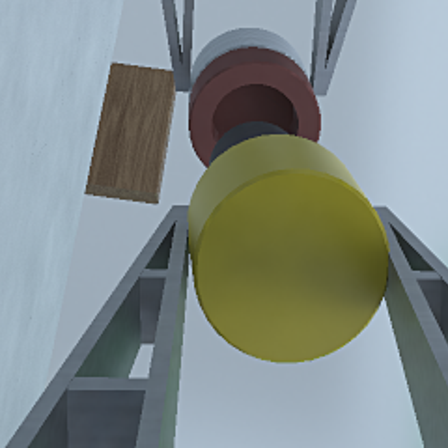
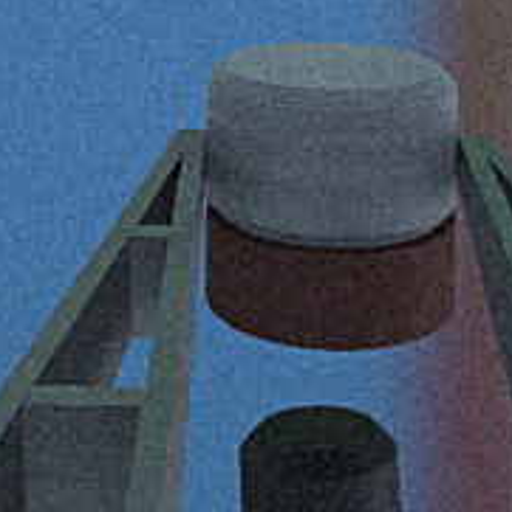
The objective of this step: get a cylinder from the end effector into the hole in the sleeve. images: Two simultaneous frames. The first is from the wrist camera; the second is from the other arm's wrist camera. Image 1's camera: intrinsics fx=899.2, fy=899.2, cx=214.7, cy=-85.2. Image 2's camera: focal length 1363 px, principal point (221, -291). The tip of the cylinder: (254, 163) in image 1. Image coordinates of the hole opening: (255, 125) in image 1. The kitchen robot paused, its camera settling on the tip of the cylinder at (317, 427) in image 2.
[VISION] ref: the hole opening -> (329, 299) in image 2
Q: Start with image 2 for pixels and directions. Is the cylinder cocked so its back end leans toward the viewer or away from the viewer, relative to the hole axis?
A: Toward
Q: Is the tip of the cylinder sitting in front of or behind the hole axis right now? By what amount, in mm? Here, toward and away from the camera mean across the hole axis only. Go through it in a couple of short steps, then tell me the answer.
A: Image 2: leading end at (317, 427), hole at (329, 299)
Image 1: leading end at (254, 163), hole at (255, 125)
Let g be the gap along the axis, d the offset away from image 2's camera, and s the offset to the right in image 2
s ≈ -1.1 mm
In image 2 it looks 12.2 mm out along the axis: 0.93 g - 0.36 d = 12.2
In image 1 it looks 6.4 mm out along the axis: 0.39 g + 0.91 d + 0.15 s = 6.4
Solving: g = 13.6 mm, d = 1.4 mm
So: Behind, 1.4 mm
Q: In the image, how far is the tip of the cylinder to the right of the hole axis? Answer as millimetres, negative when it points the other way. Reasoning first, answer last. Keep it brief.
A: Leading end at (317, 427), hole at (329, 299)
Gap along the axis ≈ 13.6 mm
Pushed straight in, it lands at (318, 293)
Its miss has a component of 10.8 px to the left
Scale that way ≈ 9.75 px/mm
Offset = 10.8 / 9.75 = 1.1 mm
So: -1.1
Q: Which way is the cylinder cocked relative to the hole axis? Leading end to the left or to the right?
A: Left
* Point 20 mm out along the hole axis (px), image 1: (263, 172)
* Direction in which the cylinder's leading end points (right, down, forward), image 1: [-0.08, -0.06, 0.99]
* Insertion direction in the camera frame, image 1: [-0.02, -0.16, 0.99]
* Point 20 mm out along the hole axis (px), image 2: (327, 497)
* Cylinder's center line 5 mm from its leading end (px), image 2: (319, 478)
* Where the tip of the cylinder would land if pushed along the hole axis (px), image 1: (249, 132)
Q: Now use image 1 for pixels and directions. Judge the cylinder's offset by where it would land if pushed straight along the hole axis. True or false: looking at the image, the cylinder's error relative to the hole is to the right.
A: False
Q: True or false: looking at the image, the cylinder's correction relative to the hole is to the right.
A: True
